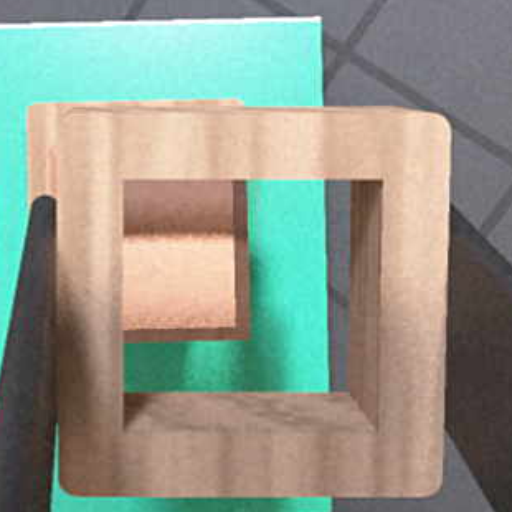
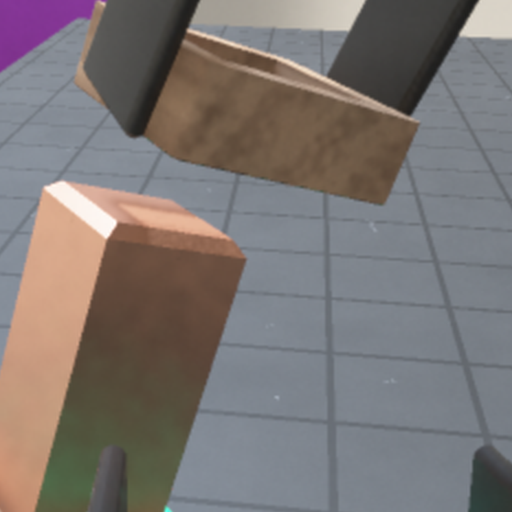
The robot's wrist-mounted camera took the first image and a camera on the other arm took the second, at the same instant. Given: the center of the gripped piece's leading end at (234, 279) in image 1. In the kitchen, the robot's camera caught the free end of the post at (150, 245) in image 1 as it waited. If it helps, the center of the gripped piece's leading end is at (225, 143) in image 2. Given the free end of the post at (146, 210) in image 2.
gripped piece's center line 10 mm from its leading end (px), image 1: (248, 301)
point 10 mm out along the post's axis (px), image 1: (153, 255)
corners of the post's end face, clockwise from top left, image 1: (65, 164), (231, 160), (235, 327), (68, 330)
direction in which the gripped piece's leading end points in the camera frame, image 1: [0.00, -0.07, 1.00]
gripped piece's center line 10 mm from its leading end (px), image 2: (248, 76)
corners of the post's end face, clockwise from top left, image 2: (62, 180), (171, 200), (233, 240), (117, 221)
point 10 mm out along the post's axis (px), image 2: (164, 145)
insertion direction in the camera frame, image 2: [-0.28, 0.89, 0.36]
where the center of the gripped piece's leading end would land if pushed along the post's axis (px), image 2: (200, 222)
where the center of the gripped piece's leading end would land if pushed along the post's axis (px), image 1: (222, 264)
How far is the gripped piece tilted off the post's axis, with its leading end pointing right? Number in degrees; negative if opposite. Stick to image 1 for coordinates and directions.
-1
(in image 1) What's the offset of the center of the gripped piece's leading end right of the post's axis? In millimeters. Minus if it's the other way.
9
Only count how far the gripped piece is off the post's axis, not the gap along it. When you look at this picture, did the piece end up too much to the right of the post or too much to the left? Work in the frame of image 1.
right
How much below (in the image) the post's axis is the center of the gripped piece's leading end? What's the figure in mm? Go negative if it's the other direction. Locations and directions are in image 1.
2
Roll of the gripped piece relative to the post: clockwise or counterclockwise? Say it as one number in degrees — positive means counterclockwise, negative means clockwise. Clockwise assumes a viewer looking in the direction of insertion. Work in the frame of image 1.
-1
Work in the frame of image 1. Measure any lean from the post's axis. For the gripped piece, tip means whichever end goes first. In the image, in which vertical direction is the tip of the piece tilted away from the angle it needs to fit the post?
Up
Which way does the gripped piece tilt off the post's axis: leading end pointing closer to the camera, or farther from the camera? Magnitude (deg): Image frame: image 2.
3 degrees farther
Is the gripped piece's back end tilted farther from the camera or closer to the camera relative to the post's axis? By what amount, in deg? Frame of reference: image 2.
3 degrees closer
